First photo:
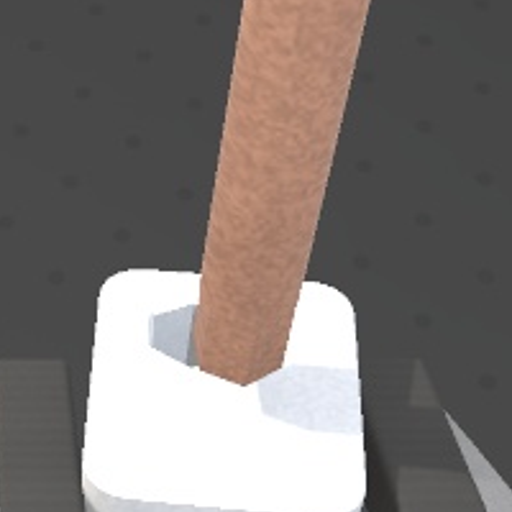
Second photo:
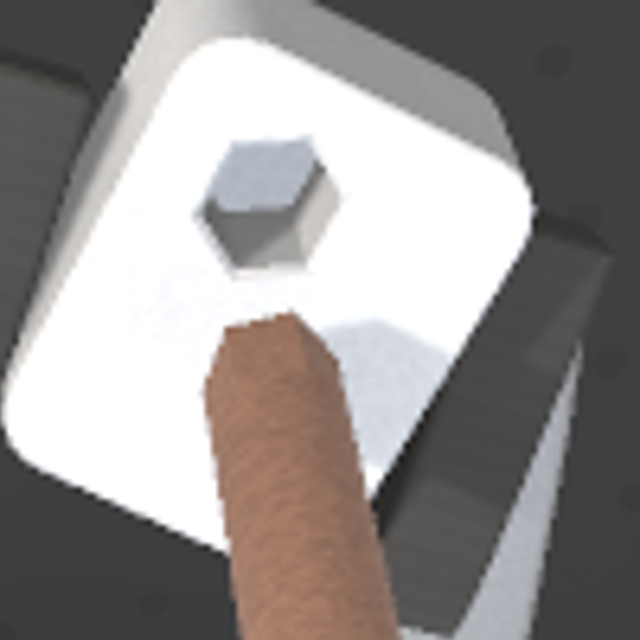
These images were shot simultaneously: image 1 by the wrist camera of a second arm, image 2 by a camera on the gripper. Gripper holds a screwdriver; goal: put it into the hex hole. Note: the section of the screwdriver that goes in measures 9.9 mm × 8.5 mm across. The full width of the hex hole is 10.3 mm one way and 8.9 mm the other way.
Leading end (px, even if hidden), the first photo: (236, 355)
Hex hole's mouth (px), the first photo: (193, 330)
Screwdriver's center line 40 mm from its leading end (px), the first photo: (298, 37)
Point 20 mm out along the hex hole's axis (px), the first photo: (213, 194)
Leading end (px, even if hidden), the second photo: (268, 370)
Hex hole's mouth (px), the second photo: (272, 209)
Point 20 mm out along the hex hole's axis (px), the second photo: (300, 320)
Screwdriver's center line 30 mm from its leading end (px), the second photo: (307, 569)
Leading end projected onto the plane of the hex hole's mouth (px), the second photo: (261, 339)
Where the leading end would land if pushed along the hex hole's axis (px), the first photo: (229, 390)
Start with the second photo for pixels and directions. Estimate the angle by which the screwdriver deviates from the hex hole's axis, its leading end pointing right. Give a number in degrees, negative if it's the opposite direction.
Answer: 1
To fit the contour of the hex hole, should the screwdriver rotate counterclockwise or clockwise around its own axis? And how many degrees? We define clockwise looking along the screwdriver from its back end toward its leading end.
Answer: Clockwise, 9 deg
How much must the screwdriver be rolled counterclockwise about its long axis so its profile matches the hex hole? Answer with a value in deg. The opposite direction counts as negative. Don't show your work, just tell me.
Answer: -9
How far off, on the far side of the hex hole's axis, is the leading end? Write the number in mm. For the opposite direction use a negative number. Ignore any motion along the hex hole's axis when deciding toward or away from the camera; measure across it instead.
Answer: 9.1
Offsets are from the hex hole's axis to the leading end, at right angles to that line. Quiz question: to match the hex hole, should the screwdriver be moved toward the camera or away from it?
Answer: Toward it
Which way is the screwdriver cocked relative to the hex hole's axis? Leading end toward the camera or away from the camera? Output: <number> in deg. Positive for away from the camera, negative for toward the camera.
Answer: -1
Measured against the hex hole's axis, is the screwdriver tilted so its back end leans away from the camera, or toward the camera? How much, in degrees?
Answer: Away, 1 deg
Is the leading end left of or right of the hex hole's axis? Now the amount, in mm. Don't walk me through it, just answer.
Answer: Left, 2.9 mm
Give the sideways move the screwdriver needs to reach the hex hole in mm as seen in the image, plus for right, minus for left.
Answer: +2.9 mm
